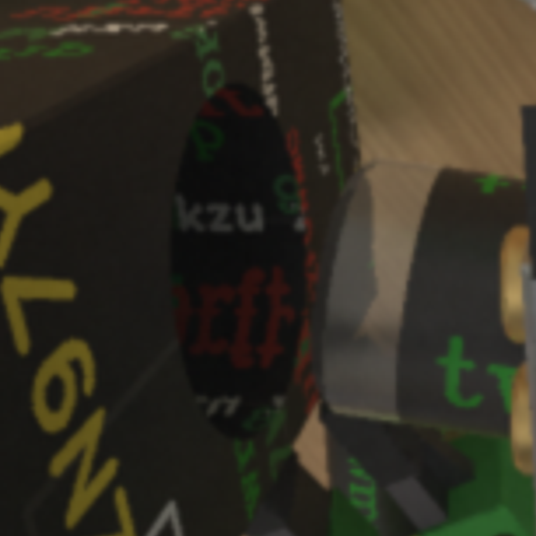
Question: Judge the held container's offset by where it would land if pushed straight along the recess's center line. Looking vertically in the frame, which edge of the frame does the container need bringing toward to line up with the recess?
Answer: The top edge
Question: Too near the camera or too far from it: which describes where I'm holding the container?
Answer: Too far from it.
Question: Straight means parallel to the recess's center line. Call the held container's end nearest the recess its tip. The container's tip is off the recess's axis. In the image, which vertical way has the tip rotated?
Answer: Up
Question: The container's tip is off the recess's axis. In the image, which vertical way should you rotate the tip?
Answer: Down
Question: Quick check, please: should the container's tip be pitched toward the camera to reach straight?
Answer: No
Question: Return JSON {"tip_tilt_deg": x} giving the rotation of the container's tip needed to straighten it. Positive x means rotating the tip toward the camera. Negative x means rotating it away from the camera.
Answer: {"tip_tilt_deg": -3}
